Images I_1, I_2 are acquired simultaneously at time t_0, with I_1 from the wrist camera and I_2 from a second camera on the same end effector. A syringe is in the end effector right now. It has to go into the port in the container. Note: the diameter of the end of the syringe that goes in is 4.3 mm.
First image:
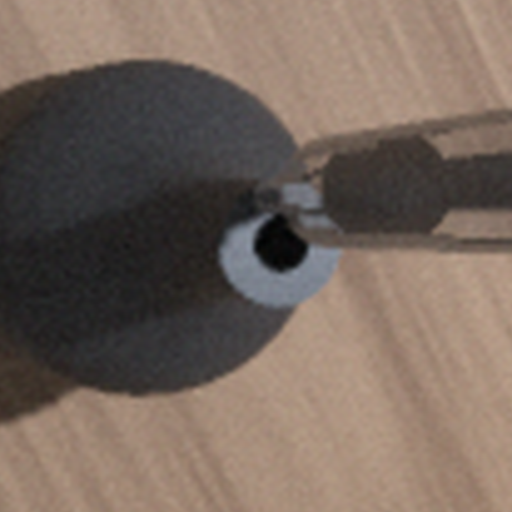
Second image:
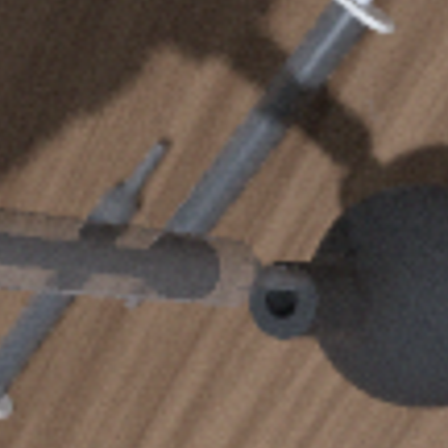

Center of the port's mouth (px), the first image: (282, 243)
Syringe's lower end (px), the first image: (270, 196)
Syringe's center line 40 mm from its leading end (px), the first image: (432, 185)
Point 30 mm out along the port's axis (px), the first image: (415, 259)
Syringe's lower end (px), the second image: (299, 279)
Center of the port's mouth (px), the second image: (281, 300)
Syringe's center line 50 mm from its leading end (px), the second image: (91, 258)
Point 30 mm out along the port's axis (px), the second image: (163, 304)
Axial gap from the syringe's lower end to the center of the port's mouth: 0.3 mm
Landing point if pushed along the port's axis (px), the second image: (300, 279)
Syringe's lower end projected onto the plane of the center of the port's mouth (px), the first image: (269, 196)
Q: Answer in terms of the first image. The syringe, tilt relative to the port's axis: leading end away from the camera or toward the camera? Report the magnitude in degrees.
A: Away, 3°
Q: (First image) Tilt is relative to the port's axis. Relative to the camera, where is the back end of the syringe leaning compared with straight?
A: Toward the camera
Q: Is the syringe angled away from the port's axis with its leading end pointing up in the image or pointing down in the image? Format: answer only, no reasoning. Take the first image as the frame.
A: Down
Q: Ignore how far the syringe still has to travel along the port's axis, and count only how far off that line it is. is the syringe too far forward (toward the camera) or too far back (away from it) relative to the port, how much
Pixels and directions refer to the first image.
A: too far forward, 1.8 mm
